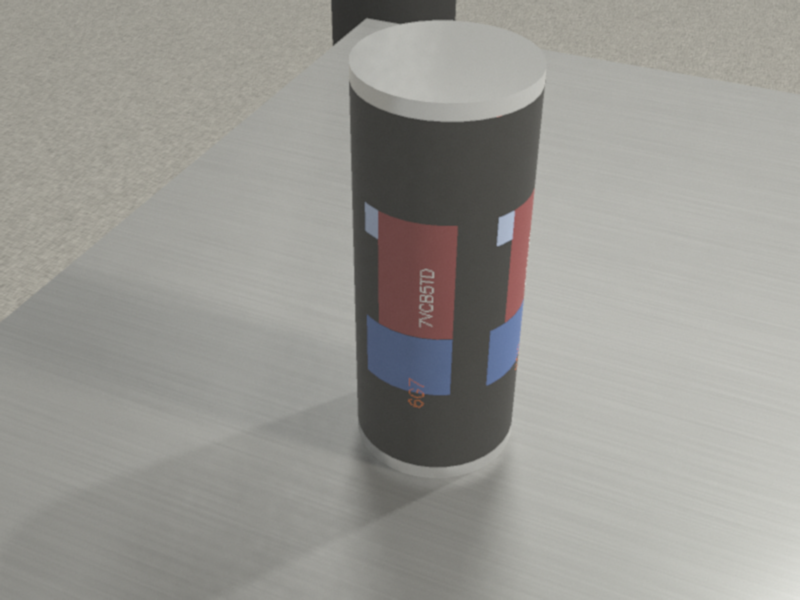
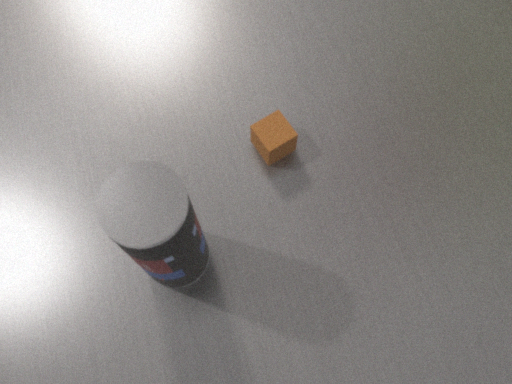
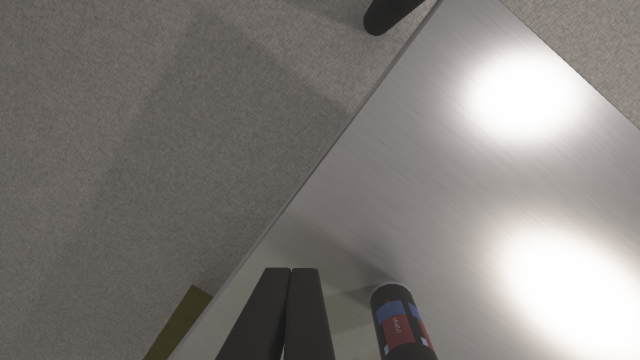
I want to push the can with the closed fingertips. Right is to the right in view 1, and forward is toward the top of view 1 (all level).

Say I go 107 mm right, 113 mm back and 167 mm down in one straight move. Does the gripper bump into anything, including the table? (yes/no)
no
